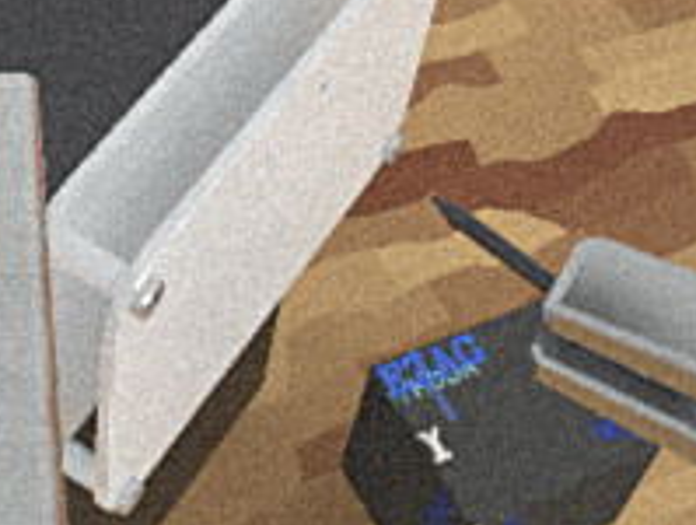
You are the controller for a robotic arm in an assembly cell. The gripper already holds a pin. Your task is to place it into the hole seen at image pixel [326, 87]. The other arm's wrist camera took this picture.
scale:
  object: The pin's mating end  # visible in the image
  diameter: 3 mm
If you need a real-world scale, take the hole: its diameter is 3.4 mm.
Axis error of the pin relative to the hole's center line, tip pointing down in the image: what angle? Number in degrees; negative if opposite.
-8
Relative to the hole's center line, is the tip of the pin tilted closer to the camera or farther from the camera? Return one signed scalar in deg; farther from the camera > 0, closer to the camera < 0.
-3
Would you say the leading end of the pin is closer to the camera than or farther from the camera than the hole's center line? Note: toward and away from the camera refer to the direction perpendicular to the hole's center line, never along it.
closer
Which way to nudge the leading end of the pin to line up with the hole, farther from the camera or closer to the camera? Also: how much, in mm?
11 mm farther
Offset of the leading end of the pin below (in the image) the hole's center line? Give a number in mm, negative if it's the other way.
+7
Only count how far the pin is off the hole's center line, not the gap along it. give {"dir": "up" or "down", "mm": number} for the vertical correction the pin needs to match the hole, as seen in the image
{"dir": "up", "mm": 7}
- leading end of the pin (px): [429, 196]
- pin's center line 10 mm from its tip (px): [489, 240]
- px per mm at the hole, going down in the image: 6.7
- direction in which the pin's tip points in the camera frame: [-0.76, -0.59, 0.27]
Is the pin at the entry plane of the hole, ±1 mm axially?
no
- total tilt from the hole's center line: 9 degrees
